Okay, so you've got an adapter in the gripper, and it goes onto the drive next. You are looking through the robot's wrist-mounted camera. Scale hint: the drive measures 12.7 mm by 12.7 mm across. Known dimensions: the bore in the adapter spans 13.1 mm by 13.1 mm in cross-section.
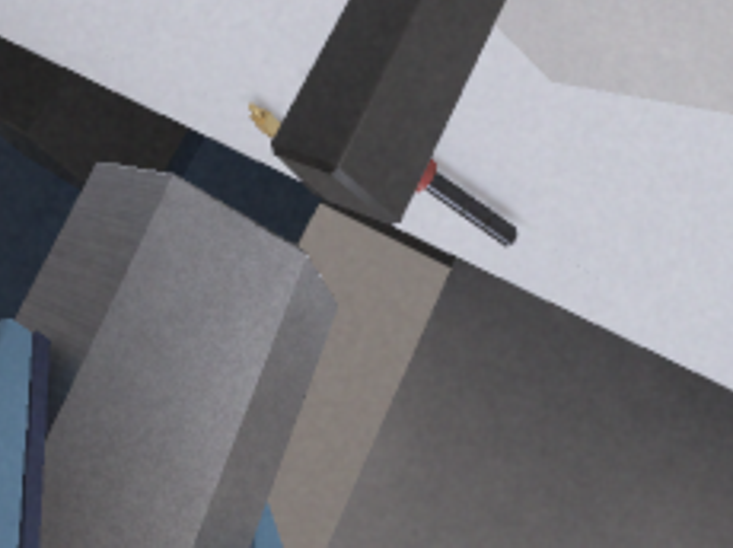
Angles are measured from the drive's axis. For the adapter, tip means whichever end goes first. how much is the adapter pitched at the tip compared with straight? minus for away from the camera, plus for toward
-6°
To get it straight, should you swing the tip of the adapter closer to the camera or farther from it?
closer
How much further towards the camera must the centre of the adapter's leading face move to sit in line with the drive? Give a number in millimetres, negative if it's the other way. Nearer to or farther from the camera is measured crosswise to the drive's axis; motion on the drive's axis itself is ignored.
-7.3
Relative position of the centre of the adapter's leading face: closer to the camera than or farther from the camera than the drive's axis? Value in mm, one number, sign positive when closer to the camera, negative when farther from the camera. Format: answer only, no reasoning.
+7.3
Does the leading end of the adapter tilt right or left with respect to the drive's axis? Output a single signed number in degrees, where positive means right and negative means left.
-5
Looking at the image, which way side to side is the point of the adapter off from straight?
Left
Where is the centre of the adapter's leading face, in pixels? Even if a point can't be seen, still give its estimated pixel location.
(215, 230)
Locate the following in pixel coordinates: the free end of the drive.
(330, 188)
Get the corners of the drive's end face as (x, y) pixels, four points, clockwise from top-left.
(272, 153), (331, 174), (390, 225), (329, 201)
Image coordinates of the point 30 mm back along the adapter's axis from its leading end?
(86, 521)
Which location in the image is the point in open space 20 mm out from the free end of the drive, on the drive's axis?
(248, 348)
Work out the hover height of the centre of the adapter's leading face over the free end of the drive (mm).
12.1 mm
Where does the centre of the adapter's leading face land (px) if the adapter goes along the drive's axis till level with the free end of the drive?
(268, 135)
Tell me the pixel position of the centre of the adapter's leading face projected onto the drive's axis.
(282, 282)
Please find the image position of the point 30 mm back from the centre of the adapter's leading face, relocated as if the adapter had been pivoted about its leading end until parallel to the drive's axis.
(66, 502)
